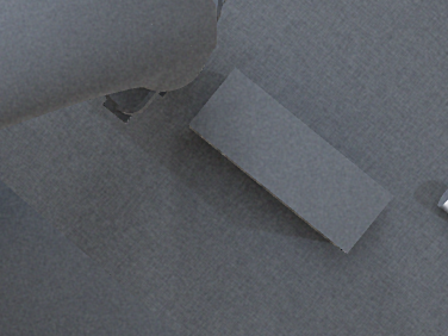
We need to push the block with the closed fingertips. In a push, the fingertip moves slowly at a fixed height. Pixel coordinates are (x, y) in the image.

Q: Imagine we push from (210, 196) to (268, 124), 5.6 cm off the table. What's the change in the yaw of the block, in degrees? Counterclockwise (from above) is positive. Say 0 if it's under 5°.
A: -31
